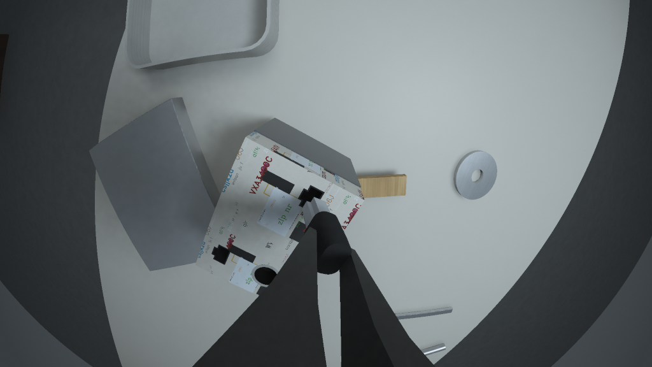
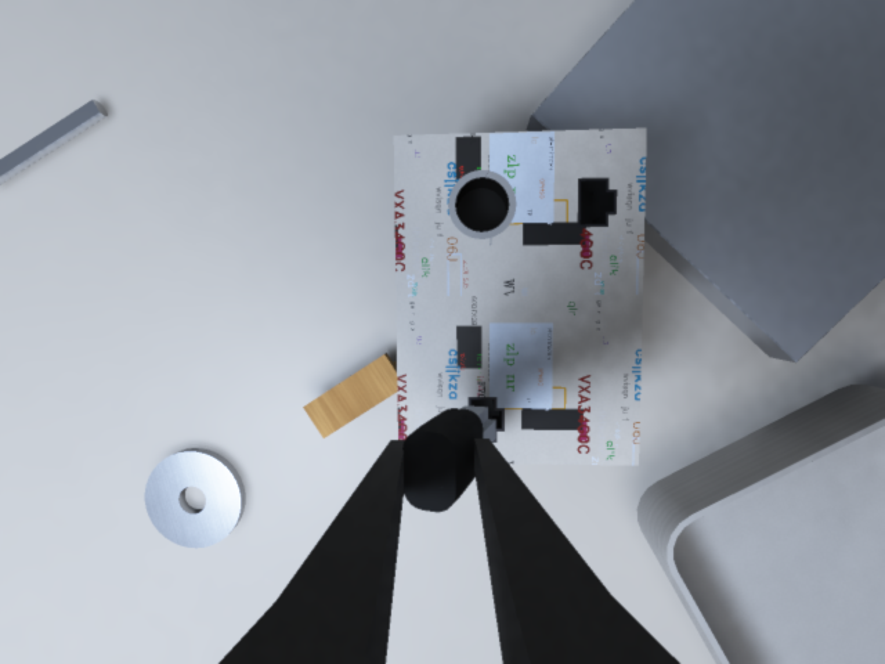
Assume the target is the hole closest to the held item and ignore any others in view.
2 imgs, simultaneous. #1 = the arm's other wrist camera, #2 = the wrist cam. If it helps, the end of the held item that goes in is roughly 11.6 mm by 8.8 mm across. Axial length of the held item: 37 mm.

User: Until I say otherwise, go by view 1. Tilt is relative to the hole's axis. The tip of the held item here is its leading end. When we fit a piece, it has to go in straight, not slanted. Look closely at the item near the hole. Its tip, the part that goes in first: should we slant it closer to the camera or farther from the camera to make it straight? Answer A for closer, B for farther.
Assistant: B

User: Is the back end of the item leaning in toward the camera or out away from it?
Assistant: away

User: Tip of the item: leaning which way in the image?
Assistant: Left

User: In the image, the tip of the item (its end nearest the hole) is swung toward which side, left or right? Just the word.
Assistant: left

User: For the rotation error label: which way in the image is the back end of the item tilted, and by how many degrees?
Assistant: Right, 13.9°

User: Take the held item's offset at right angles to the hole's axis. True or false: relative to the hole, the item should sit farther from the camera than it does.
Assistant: False

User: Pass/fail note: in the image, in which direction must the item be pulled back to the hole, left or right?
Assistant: Left
